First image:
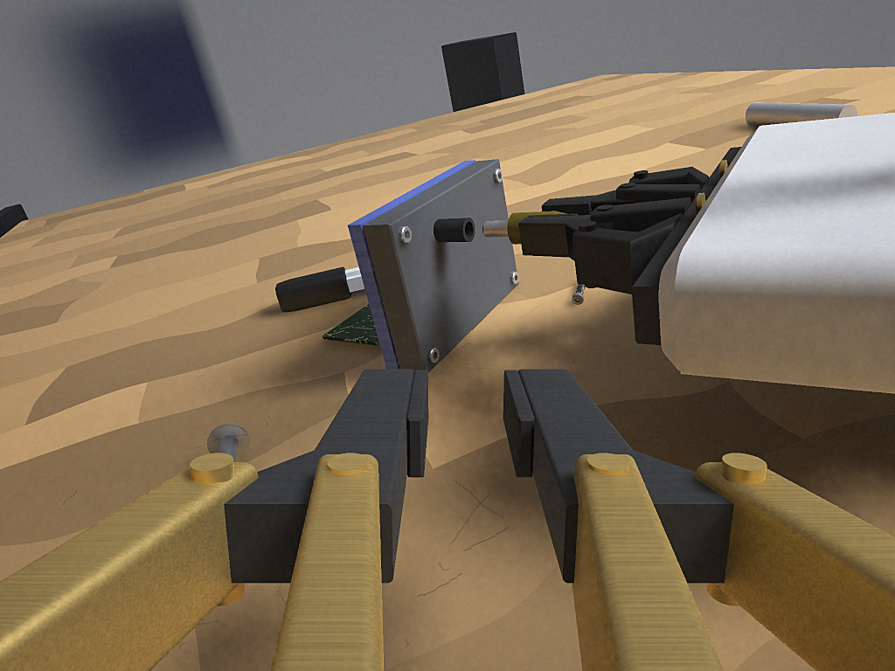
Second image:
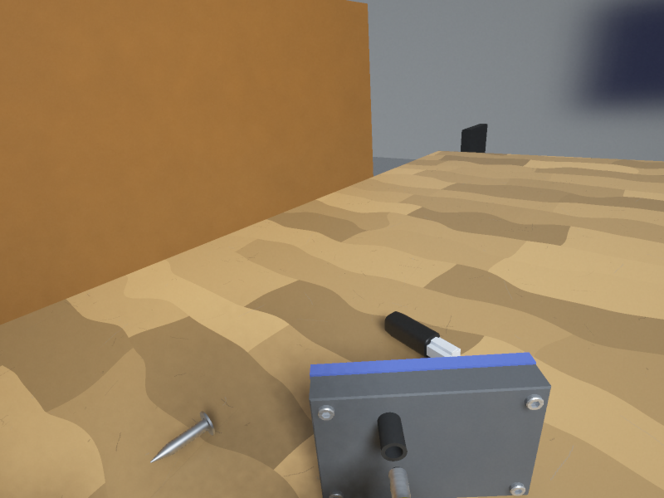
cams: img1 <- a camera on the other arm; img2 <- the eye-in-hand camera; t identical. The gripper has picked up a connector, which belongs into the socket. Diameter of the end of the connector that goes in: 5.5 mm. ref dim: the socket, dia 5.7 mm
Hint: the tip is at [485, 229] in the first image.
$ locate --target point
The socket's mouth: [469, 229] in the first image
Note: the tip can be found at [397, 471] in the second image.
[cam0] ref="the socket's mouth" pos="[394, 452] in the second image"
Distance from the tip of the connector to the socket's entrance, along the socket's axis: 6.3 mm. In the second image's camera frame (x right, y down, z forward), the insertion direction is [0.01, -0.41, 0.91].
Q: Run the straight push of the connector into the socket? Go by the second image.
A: Yes. It's lined up and straight, so slide it straight in.
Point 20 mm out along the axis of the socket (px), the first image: [521, 228]
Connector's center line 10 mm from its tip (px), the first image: [511, 228]
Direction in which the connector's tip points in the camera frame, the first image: [-0.85, -0.06, 0.52]
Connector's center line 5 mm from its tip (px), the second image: [399, 487]
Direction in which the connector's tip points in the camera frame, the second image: [0.01, -0.41, 0.91]
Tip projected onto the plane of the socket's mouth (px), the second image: [394, 452]
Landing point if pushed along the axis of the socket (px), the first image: [468, 229]
